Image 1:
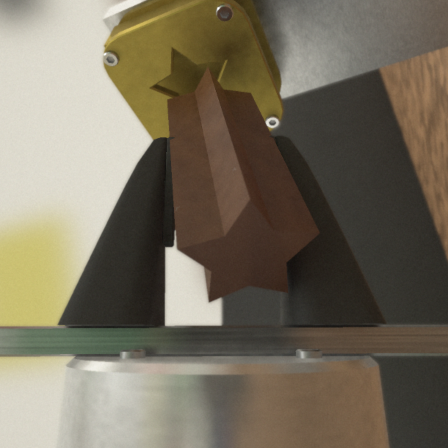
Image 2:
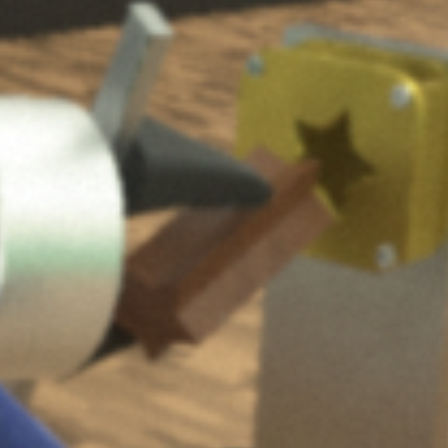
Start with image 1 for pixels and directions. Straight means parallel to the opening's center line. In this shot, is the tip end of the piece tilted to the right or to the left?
It's tilted to the left.
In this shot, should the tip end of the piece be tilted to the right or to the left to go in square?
It should be tilted to the right.
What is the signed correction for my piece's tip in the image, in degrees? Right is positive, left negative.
9°
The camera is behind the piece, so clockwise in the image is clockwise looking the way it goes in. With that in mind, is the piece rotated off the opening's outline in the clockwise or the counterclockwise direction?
It's rotated off in the clockwise direction.
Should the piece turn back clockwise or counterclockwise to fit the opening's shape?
counterclockwise
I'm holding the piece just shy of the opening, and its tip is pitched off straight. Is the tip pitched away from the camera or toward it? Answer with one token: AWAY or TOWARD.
AWAY
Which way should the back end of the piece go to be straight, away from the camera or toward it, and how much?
Away from the camera, 13 degrees.
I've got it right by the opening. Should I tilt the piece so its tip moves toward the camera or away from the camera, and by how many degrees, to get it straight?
Tip toward the camera, 13°
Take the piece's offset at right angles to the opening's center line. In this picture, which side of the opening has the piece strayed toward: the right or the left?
It has strayed toward the right.
